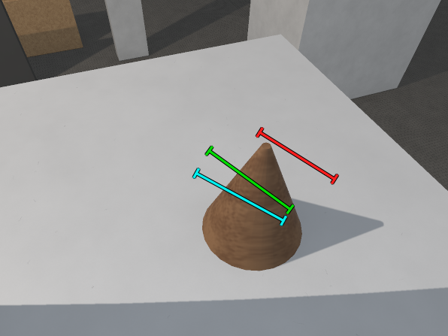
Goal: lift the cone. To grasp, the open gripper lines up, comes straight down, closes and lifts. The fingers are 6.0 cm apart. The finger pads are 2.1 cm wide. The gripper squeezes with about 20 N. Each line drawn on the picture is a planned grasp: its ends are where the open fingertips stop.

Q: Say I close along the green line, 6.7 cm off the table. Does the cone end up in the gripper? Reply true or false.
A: false
